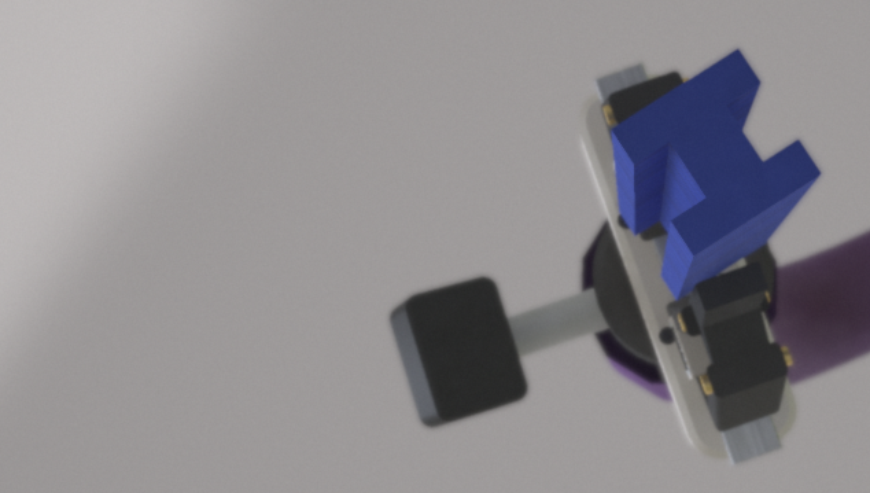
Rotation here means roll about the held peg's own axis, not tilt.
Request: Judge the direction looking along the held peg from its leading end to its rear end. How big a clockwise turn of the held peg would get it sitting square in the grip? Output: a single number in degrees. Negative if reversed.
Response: 13

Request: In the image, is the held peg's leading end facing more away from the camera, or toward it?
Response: Toward

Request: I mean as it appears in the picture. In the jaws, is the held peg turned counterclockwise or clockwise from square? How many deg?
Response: Counterclockwise, 13 degrees

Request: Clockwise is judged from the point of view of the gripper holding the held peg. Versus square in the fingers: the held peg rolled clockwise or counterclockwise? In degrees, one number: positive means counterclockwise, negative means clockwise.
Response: -13

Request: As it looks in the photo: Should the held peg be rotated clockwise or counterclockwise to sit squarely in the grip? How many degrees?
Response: Clockwise, 13 degrees
